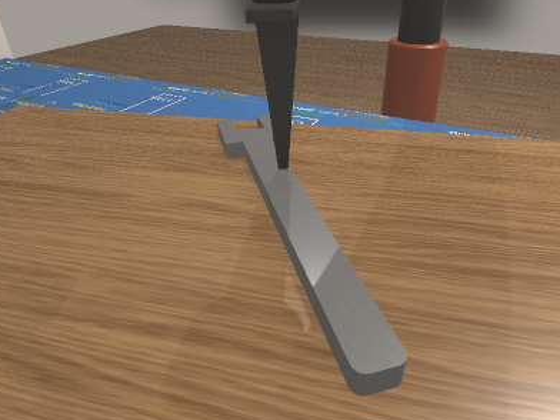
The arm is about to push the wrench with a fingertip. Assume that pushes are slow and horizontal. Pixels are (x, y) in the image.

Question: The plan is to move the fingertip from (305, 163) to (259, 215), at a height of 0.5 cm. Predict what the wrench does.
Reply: It slides along with almost no turn.
